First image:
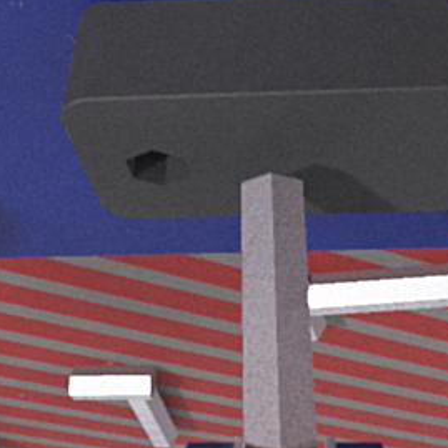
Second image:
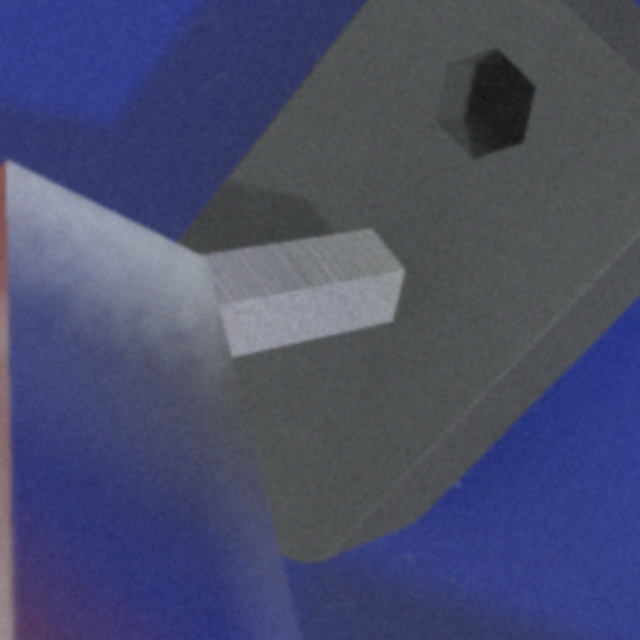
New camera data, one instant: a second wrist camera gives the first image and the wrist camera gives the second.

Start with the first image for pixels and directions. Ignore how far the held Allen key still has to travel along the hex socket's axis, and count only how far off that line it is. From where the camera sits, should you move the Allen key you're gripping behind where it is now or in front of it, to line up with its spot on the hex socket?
Behind

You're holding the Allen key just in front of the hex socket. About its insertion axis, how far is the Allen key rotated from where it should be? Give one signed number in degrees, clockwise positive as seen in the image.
+3°

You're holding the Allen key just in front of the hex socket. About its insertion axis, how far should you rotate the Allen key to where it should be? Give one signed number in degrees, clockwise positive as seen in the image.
-3°

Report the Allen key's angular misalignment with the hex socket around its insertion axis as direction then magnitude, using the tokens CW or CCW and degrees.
CW 3

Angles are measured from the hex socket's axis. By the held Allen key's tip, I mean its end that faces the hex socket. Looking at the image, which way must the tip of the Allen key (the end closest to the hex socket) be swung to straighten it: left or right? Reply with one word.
right

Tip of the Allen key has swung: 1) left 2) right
1

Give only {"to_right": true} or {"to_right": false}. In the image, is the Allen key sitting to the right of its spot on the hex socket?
{"to_right": true}
